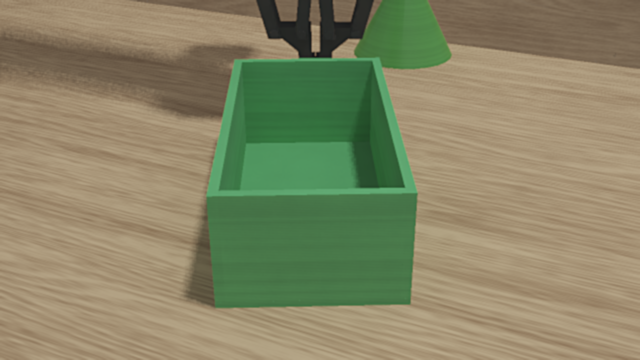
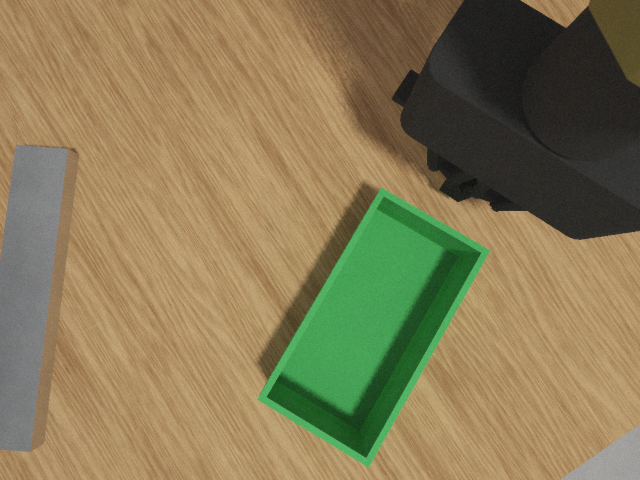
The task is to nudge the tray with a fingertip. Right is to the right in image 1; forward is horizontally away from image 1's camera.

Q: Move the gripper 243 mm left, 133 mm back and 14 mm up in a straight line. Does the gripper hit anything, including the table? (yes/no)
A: yes
